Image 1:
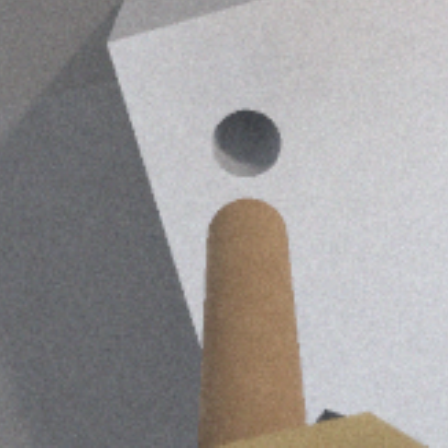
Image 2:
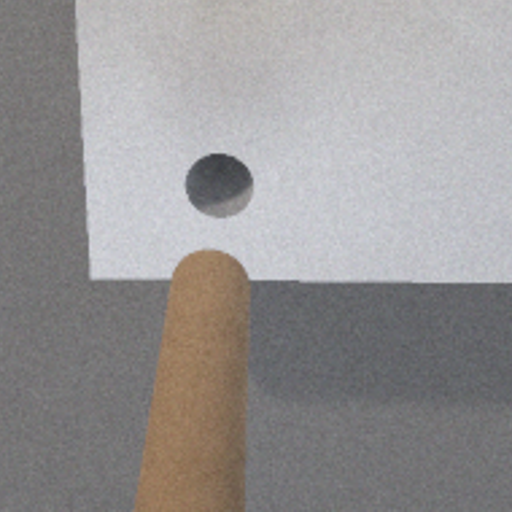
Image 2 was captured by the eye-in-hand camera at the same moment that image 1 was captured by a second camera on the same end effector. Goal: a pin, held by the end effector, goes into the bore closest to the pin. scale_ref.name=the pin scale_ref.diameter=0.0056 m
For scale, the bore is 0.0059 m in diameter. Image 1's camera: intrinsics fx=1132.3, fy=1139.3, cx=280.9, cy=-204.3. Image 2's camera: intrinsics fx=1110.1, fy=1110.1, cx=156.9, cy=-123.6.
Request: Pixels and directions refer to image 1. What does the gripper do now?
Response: It's lined up and straight, so guide it straight in.
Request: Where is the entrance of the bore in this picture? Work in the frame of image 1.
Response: x=246, y=143
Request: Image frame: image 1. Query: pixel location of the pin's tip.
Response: x=247, y=233
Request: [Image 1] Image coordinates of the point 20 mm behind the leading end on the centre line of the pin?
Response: x=252, y=417
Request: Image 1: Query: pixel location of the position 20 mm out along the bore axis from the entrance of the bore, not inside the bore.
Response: x=246, y=267
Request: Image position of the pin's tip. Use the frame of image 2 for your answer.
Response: x=210, y=282
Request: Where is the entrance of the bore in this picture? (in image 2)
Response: x=219, y=185
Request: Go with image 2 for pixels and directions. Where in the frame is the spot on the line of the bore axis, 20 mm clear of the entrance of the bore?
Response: x=207, y=319
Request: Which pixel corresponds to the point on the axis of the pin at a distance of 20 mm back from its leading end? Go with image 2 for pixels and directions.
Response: x=192, y=477
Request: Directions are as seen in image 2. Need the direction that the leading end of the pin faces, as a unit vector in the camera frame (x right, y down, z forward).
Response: [0.10, -0.16, 0.98]
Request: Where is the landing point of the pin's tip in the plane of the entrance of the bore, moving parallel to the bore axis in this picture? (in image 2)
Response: x=219, y=185
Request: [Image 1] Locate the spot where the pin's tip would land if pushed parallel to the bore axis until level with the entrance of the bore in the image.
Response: x=247, y=143
